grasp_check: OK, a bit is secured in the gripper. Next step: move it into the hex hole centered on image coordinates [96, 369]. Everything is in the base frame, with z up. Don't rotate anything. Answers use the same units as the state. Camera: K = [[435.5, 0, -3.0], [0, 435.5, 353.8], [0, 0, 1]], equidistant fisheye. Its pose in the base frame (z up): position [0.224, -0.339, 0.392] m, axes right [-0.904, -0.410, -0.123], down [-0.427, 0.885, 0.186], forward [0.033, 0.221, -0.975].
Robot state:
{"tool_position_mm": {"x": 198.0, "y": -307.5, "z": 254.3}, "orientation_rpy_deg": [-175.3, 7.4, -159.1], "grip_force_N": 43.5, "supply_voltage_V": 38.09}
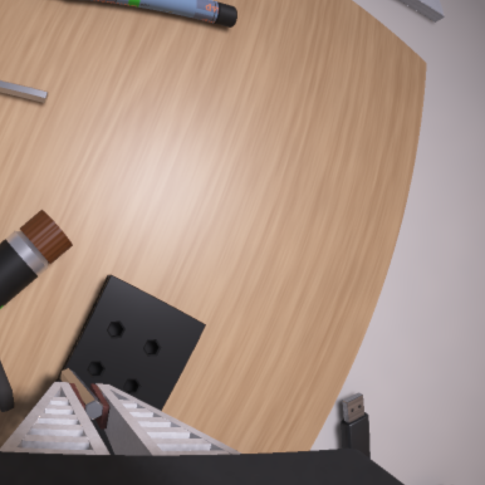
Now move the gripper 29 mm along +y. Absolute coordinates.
{"x": 198.0, "y": -278.5, "z": 254.3}

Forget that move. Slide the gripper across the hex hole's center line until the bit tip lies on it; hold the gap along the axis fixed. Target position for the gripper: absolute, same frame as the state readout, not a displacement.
{"x": 186.8, "y": -312.7, "z": 254.3}
